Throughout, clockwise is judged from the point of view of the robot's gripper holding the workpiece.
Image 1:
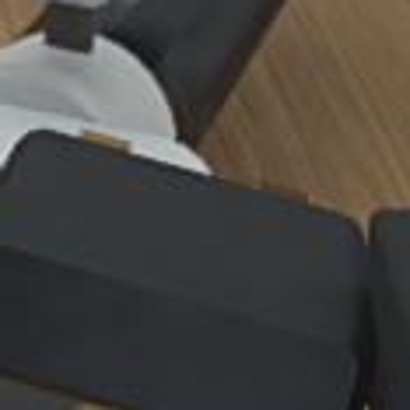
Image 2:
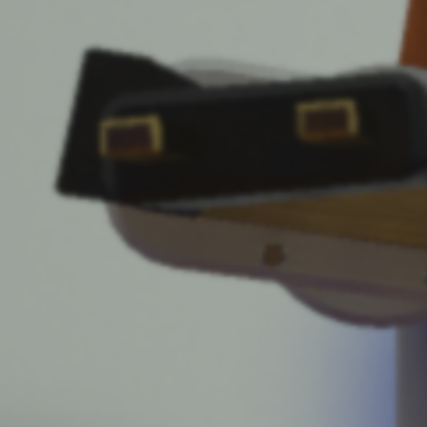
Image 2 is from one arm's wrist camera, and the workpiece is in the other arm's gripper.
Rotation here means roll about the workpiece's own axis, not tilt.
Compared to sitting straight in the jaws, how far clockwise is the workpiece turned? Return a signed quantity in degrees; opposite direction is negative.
+14
